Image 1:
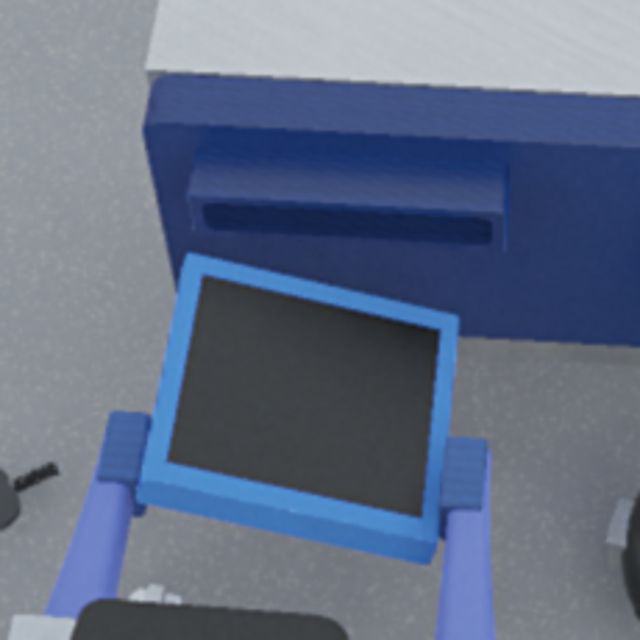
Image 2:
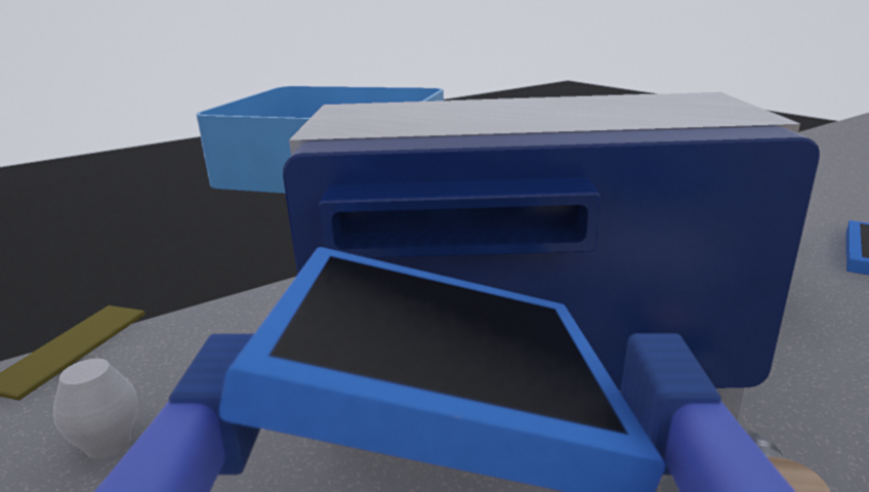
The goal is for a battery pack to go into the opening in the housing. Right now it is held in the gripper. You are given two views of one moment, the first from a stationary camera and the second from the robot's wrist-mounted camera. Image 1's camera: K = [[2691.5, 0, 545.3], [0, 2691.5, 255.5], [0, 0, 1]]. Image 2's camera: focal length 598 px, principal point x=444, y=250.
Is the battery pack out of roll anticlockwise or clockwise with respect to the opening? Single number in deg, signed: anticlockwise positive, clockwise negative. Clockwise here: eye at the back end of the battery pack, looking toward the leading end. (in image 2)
-16
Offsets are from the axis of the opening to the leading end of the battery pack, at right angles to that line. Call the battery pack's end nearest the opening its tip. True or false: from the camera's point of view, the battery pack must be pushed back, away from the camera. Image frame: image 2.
False
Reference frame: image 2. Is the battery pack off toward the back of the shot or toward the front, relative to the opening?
Toward the back
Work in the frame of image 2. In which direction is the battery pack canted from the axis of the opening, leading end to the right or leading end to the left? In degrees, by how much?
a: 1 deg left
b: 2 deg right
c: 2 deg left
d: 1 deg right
c
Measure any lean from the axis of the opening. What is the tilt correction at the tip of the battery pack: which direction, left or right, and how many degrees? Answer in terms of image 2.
Right, 2°
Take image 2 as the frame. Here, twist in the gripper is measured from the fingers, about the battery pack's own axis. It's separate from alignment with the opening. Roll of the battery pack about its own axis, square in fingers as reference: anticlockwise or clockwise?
Clockwise
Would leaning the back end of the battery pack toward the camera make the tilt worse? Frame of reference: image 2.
Yes
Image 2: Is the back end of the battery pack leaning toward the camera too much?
Yes
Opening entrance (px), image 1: x=347, y=224
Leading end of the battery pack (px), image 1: x=321, y=296
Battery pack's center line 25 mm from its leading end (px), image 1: x=308, y=384
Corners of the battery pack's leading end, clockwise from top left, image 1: x=187, y=251, x=461, y=316, x=451, y=340, x=180, y=276
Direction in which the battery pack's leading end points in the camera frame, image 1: [0.05, -0.71, 0.71]
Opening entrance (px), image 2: x=459, y=227
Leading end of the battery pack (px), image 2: x=439, y=291
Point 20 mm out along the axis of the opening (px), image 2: x=461, y=263
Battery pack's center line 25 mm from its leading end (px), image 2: x=441, y=333
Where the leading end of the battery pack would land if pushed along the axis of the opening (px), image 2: x=440, y=270
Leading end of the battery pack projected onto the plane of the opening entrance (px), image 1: x=327, y=254
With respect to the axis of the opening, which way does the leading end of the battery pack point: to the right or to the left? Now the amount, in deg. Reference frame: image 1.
0 deg
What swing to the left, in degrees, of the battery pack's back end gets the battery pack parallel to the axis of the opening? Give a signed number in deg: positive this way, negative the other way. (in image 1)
0
